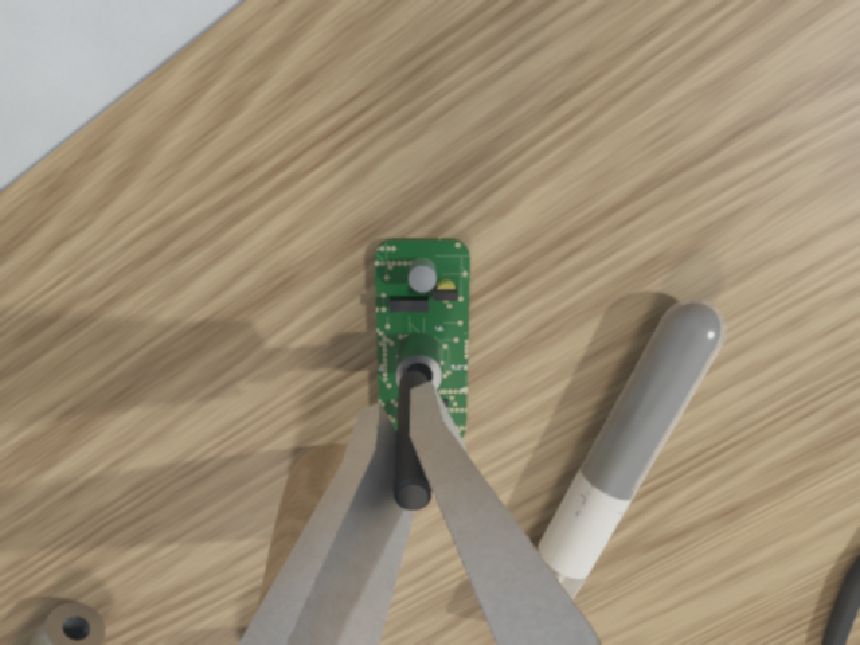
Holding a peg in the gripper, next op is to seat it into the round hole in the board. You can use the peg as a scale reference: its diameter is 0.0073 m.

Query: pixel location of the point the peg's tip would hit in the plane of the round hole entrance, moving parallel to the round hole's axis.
(413, 379)
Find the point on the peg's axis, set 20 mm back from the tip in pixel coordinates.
(413, 419)
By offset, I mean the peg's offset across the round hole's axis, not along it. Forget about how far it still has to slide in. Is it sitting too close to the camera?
No
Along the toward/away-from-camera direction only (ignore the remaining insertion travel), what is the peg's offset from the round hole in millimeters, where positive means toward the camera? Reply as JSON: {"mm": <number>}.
{"mm": -1.1}
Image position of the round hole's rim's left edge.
(404, 376)
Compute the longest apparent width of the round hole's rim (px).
29
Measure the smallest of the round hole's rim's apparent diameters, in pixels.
27
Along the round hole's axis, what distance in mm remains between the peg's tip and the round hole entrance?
1.3 mm
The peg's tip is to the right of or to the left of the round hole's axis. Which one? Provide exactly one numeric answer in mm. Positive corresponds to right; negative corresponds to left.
-1.4
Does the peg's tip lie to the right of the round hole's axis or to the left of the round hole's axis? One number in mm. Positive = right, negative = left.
-1.4
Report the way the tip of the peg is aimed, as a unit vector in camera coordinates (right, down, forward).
[-0.03, -0.36, 0.93]
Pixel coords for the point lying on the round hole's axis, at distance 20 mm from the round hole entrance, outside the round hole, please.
(418, 412)
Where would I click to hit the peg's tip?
(413, 382)
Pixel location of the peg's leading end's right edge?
(423, 382)
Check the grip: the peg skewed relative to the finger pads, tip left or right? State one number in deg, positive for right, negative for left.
0
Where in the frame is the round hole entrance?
(418, 376)
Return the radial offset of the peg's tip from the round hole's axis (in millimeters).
1.8
